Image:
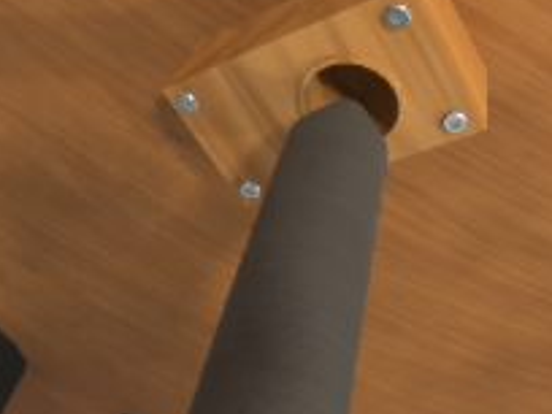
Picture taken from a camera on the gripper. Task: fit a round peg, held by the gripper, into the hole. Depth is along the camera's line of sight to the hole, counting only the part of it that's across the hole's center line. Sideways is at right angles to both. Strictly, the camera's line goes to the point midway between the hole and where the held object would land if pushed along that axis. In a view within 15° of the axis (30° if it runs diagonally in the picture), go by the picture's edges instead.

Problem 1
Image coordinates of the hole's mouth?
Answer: (351, 105)
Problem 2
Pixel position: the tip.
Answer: (346, 115)
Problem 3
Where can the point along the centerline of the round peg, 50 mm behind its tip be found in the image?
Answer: (300, 289)
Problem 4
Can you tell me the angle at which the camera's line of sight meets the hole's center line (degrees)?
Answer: 35 degrees
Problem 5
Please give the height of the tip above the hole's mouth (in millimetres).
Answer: 4.1 mm
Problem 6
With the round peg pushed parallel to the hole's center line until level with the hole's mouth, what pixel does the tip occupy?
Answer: (350, 106)
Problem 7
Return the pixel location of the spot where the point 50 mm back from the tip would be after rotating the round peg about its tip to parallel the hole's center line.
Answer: (291, 284)
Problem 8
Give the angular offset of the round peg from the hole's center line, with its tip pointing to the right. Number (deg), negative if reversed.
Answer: -2
